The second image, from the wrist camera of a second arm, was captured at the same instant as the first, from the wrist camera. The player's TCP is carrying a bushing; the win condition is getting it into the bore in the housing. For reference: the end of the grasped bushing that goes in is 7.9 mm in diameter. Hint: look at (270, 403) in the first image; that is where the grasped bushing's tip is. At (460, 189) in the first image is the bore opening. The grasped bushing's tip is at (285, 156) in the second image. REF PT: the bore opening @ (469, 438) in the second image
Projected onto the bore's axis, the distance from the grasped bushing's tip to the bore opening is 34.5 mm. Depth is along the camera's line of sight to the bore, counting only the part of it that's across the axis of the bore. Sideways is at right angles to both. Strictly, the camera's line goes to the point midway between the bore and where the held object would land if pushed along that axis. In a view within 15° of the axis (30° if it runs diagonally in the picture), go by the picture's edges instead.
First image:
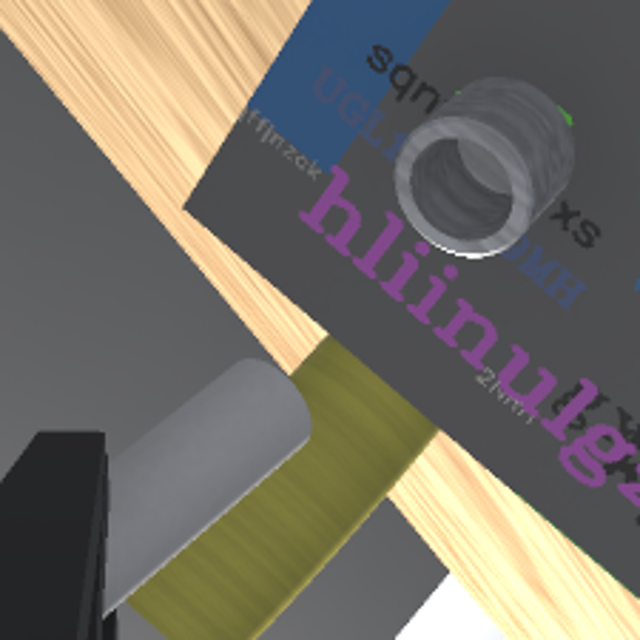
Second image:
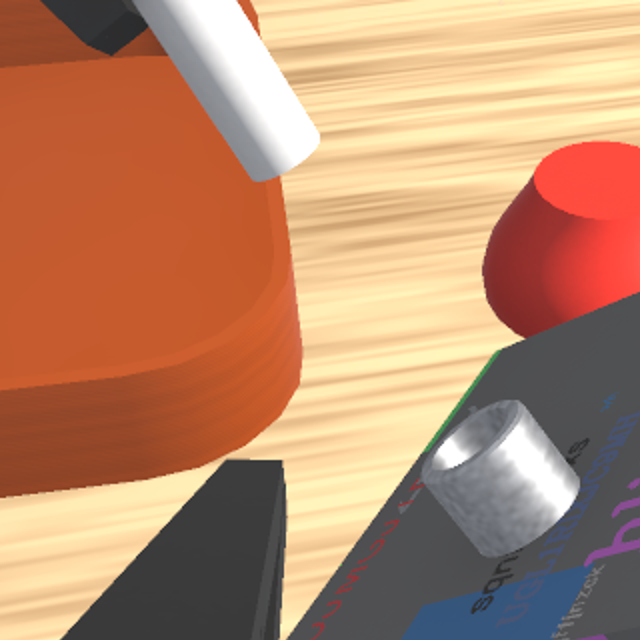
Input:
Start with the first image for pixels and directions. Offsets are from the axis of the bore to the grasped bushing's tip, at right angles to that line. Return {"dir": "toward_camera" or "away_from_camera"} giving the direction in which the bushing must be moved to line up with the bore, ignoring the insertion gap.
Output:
{"dir": "toward_camera"}

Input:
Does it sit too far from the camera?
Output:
Yes.

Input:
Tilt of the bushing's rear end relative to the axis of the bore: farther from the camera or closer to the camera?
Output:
Farther

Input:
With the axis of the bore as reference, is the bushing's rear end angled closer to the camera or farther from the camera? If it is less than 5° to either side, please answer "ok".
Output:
Farther

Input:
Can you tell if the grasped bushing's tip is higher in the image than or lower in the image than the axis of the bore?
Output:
Lower

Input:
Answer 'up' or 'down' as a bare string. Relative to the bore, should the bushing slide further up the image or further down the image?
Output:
up
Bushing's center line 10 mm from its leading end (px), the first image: (179, 478)
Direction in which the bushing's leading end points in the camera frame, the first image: [0.61, -0.51, 0.60]
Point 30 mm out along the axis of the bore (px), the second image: (291, 211)
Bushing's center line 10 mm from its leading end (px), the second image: (227, 67)
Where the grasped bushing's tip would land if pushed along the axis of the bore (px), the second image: (492, 425)
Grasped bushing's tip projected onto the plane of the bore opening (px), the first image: (454, 219)

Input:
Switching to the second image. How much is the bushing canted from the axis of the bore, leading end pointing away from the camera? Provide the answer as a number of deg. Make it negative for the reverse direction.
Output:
13

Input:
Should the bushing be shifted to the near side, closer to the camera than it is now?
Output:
No

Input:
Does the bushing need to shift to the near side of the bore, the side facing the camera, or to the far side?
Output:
far
